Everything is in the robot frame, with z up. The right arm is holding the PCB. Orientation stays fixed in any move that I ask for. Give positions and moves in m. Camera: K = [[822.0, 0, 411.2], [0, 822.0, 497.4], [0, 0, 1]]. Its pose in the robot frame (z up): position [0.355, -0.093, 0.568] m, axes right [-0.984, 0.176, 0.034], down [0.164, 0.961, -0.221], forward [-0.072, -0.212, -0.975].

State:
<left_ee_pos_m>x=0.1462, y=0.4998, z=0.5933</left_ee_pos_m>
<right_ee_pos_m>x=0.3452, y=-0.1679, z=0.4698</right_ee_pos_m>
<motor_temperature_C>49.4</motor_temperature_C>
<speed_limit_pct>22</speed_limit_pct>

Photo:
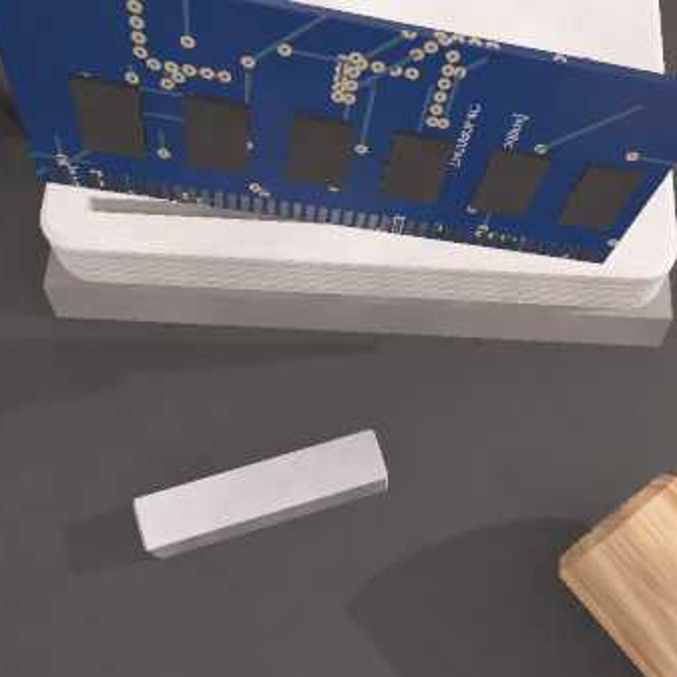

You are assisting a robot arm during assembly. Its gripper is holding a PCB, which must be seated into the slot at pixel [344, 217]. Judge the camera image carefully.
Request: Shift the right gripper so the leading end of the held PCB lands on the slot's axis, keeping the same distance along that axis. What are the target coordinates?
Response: x=0.3434, y=-0.1782, z=0.4688
